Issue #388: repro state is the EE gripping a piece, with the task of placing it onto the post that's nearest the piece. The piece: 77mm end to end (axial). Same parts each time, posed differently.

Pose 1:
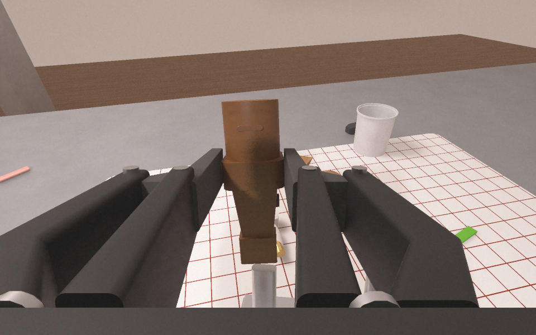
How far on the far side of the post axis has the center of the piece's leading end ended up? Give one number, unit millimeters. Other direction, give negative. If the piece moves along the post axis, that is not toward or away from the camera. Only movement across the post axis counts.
0
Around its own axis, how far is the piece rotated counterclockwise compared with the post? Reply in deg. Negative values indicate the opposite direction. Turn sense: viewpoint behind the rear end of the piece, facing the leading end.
6
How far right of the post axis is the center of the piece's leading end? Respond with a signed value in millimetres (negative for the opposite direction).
-2
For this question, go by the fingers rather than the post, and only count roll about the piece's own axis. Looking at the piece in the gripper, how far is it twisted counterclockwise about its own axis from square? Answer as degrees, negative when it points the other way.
0
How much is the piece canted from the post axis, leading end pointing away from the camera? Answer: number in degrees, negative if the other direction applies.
0
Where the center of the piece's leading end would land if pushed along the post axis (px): (259, 267)
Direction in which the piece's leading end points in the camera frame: [0.05, 0.96, 0.27]

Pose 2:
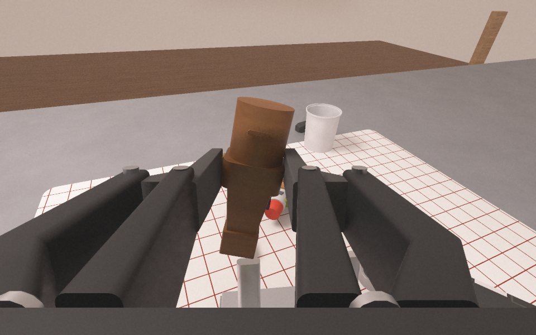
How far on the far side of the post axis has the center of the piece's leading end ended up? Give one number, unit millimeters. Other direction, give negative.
-1
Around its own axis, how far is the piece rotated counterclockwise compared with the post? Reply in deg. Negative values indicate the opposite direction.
-7
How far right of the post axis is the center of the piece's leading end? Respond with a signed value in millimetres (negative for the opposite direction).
-6
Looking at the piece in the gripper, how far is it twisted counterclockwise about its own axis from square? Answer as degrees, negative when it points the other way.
-1
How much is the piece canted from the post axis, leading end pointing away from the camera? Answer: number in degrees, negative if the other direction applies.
8
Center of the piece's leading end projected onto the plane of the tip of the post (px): (238, 263)
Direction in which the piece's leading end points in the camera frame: [-0.20, 0.90, 0.38]

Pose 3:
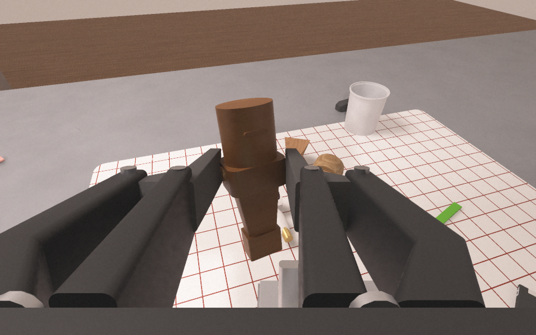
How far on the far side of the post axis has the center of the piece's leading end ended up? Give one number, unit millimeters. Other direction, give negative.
0
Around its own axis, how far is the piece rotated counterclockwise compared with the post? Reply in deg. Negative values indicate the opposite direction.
25
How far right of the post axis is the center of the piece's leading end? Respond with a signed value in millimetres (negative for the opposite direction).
-15
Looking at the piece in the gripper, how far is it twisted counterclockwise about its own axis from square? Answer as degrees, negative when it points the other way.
25
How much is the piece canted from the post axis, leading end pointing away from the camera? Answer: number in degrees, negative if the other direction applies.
1
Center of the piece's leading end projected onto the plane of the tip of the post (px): (263, 263)
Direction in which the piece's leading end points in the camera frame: [0.09, 0.91, 0.40]

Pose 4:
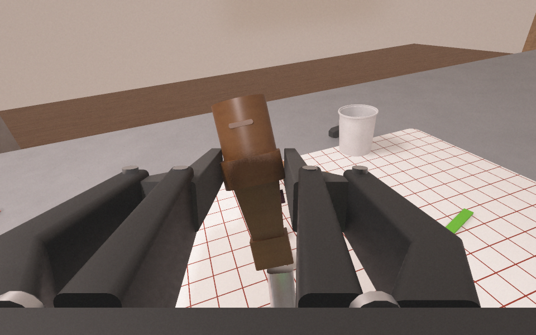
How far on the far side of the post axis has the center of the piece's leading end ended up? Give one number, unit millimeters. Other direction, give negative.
1
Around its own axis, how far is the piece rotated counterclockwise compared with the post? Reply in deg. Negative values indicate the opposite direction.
0
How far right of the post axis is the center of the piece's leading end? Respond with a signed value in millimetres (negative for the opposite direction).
-2
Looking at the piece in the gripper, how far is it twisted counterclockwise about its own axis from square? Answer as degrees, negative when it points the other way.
-1
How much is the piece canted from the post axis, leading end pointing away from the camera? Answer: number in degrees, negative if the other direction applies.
-5
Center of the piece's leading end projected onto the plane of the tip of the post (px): (275, 269)
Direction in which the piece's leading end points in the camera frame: [0.22, 0.97, 0.12]

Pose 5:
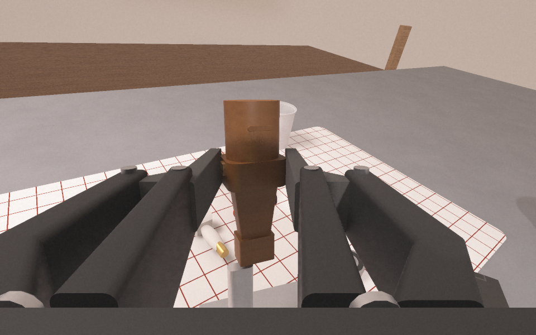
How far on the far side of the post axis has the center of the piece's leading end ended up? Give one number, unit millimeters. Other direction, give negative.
4
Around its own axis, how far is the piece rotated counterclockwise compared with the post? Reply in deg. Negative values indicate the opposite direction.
2
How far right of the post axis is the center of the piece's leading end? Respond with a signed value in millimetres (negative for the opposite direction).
7
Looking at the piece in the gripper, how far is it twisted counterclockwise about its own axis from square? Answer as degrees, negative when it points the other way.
22
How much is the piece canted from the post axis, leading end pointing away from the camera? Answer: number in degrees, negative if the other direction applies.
0
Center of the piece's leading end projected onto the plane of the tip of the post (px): (254, 260)
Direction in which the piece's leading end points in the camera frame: [0.00, 0.96, 0.27]

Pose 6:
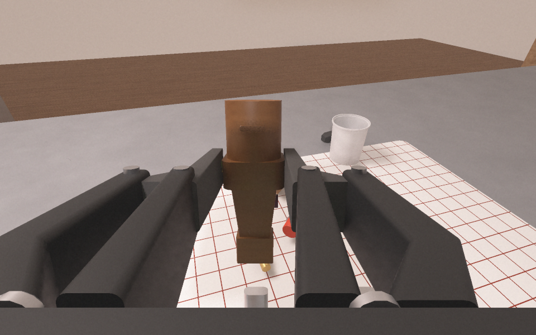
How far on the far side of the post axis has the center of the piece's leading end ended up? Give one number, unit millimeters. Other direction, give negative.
0
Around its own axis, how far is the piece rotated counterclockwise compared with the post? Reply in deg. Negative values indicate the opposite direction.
0
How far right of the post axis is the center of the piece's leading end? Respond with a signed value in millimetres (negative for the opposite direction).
0
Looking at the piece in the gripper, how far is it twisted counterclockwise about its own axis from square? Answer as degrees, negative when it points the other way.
0
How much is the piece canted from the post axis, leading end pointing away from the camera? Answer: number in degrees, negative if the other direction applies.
0
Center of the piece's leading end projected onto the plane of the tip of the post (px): (256, 290)
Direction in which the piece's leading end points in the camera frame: [0.00, 0.96, 0.27]

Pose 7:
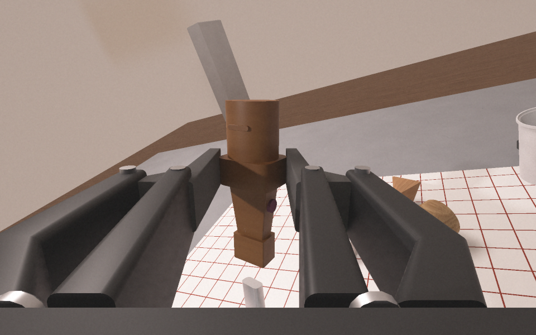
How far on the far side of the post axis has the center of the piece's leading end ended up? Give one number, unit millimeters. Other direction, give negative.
-5
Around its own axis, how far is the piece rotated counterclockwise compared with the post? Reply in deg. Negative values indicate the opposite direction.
13
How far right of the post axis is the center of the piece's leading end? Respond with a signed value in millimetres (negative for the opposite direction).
3
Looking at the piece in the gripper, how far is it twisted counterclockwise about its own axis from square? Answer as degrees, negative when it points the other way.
-32
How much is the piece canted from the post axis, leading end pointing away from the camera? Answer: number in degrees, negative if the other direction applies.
7
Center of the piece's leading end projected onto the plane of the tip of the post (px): (258, 287)
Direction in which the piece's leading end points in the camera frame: [0.00, 0.96, 0.27]

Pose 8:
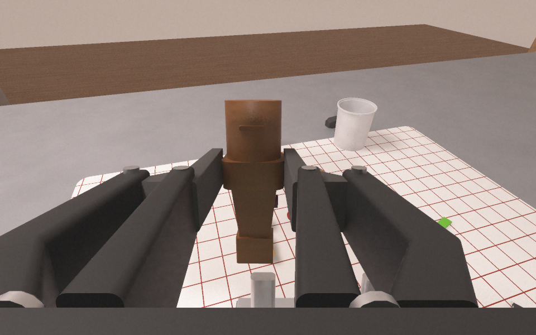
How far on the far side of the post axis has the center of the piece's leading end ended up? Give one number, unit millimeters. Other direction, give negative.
3
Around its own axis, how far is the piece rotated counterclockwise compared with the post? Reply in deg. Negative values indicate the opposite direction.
-1
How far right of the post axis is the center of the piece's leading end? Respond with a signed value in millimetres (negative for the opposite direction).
-4
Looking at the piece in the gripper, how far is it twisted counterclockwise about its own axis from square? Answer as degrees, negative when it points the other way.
-1
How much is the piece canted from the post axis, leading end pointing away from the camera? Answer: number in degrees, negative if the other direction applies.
-2
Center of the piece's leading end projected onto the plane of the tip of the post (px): (255, 272)
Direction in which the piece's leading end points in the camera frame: [0.00, 0.96, 0.27]
